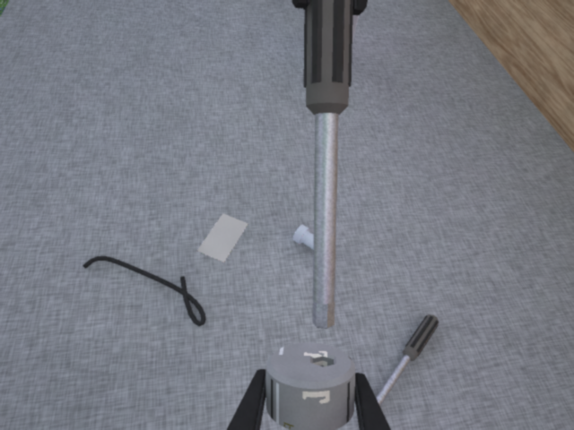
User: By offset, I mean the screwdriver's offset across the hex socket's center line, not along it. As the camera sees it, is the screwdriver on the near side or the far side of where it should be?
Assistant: the far side
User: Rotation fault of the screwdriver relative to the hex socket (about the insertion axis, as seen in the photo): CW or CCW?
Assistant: CCW
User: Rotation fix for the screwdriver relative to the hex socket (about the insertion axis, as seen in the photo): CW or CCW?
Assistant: CW
